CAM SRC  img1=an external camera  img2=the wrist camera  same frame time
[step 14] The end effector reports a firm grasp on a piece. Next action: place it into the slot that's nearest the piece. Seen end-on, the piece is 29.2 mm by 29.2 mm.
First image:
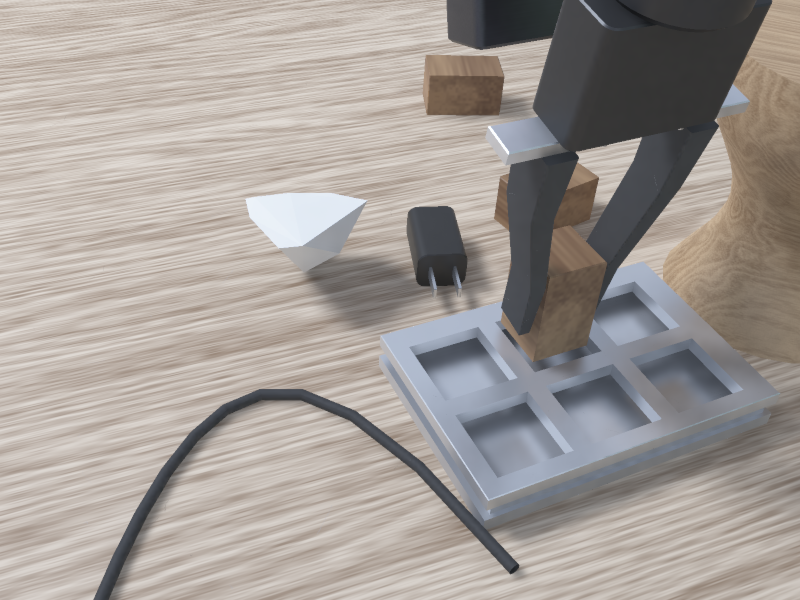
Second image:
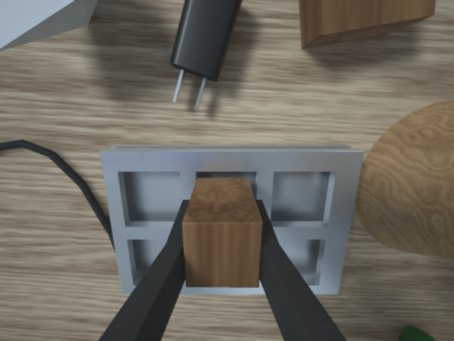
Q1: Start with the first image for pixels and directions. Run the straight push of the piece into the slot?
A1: Yes. It's lined up and straight, so slide it straight in.
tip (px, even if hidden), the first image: [543, 334]
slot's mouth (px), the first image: [547, 336]
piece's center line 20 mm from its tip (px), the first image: [549, 302]
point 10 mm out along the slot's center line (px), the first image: [550, 320]
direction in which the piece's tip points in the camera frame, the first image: [-0.05, 0.76, 0.65]
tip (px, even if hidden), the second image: [222, 200]
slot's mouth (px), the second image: [226, 200]
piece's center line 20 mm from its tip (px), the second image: [222, 217]
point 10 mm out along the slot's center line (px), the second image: [226, 207]
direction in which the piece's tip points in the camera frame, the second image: [0.00, -0.28, 0.96]
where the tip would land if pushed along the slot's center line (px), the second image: [222, 199]
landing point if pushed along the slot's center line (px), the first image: [542, 337]
